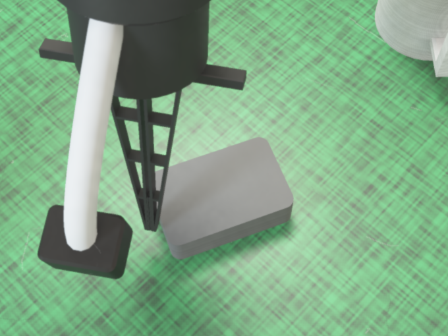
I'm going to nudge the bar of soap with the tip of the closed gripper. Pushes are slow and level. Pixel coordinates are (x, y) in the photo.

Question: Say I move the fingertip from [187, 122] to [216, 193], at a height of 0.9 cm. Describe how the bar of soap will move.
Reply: It slides along with almost no turn.

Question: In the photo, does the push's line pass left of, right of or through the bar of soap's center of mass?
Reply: Through it

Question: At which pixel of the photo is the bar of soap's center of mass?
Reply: [220, 197]

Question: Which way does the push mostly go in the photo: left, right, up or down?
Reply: down
